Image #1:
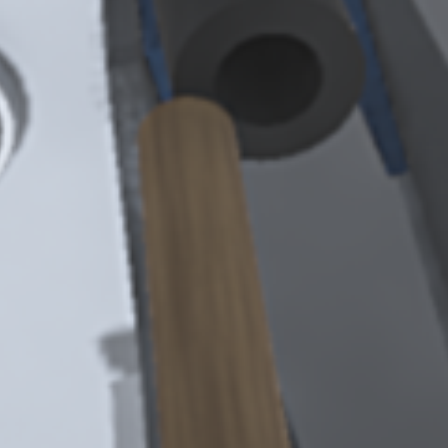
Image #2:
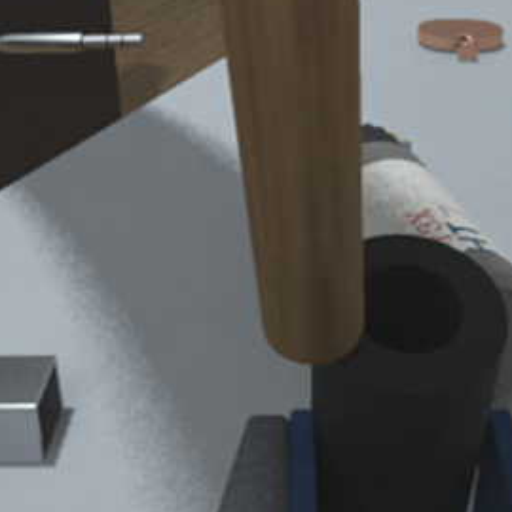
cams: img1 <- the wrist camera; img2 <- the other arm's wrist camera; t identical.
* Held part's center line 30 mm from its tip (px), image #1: (222, 434)
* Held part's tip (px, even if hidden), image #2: (313, 326)
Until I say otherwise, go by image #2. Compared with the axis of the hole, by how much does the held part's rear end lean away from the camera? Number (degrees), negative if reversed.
-1
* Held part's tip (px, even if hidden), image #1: (185, 131)
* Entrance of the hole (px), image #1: (269, 80)
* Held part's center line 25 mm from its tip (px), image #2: (292, 38)
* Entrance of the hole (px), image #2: (408, 306)
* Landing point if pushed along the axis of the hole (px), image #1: (184, 129)
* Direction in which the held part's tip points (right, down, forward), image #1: [-0.02, -0.53, 0.85]
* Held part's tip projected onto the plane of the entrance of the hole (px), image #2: (313, 328)
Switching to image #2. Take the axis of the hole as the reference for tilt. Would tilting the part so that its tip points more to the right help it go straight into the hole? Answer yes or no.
no
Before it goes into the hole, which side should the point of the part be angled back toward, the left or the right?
It should be angled back toward the left.
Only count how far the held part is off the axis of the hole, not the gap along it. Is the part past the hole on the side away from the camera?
No
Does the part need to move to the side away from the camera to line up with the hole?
Yes
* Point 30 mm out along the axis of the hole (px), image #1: (355, 359)
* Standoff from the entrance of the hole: 0.03 cm
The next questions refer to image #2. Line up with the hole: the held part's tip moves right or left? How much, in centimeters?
Right, 0.68 cm
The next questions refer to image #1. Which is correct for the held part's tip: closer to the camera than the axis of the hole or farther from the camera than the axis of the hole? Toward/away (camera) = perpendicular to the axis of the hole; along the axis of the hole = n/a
Farther
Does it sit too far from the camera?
Yes.
